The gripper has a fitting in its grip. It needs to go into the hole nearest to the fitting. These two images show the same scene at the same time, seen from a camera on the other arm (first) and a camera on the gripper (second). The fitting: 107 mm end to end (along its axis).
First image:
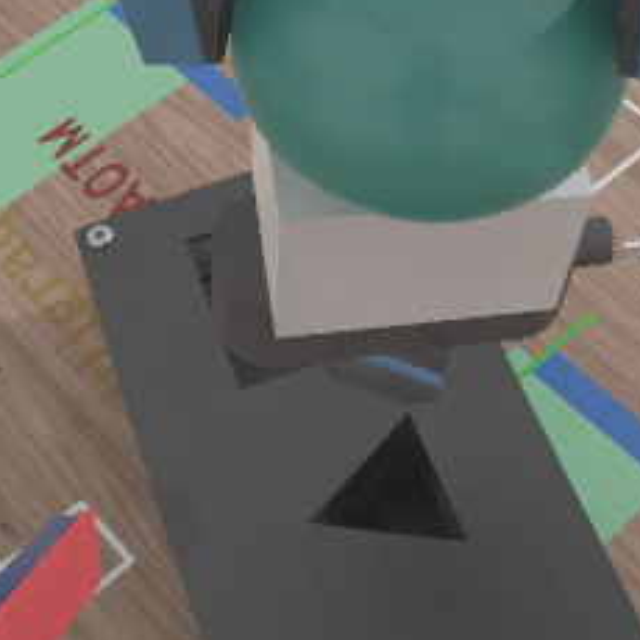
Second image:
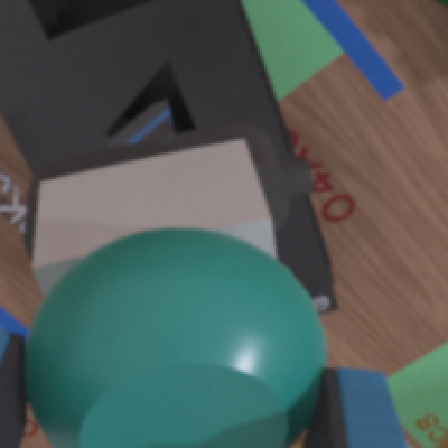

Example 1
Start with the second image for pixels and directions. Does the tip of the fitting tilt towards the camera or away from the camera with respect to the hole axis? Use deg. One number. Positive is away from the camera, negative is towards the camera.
-1
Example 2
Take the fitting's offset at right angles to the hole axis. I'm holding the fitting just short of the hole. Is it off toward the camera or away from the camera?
It's off toward the camera.
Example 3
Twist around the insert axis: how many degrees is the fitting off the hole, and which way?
11°, clockwise
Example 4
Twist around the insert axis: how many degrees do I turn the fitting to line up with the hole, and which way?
11°, counterclockwise
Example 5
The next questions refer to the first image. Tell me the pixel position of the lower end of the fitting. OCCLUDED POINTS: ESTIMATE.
[377, 376]
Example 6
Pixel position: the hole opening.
[394, 491]
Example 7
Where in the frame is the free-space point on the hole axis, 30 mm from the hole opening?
[381, 413]
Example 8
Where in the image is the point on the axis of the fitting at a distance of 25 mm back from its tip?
[388, 304]
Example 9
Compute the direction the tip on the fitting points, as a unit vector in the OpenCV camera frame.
[-0.16, 0.52, 0.84]
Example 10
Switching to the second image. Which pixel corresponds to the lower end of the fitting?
[144, 127]
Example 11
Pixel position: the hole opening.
[158, 116]
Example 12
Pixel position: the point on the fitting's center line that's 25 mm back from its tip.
[150, 174]
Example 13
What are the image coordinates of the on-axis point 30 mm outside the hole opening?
[148, 159]
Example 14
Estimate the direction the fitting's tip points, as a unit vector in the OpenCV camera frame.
[-0.12, -0.70, 0.70]
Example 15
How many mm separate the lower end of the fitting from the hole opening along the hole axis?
28.6 mm
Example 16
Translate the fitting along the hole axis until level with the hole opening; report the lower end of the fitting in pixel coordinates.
[155, 89]
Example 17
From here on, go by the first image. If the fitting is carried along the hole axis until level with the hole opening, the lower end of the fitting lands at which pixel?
[389, 453]
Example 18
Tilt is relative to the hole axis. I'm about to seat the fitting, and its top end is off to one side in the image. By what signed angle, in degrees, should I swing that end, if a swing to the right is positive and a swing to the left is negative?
-8°
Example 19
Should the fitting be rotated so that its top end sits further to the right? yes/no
no
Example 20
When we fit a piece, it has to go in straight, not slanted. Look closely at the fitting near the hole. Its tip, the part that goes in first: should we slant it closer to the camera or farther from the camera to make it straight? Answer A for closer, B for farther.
A
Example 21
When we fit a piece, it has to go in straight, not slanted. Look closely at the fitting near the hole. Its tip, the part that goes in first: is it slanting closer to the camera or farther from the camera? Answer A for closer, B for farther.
B
